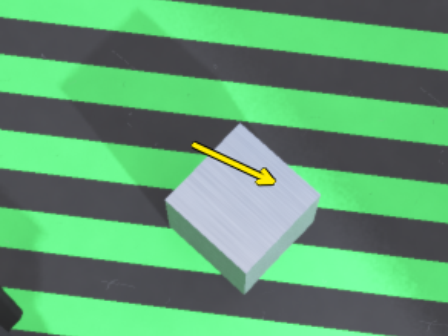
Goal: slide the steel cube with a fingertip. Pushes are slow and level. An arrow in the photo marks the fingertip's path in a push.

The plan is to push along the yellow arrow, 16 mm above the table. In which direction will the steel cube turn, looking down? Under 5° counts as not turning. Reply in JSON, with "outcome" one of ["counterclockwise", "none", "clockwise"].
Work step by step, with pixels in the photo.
The push goes from (194, 144) to (272, 181).
In the photo, it goes mostly right.
The center of mass is at (242, 211). Projected to the push's height, it's at (241, 216).
The push's line passes above the center of mass.
Pushing right, above the center of mass, turns it clockwise.
Answer: {"outcome": "clockwise"}
